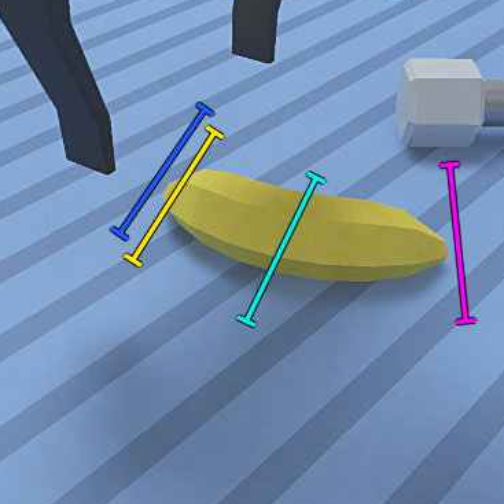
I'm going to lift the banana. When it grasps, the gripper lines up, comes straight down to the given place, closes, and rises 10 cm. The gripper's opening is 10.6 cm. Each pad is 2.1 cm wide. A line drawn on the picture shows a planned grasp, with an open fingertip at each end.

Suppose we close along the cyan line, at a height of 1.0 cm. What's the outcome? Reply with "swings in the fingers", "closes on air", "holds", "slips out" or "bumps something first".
holds
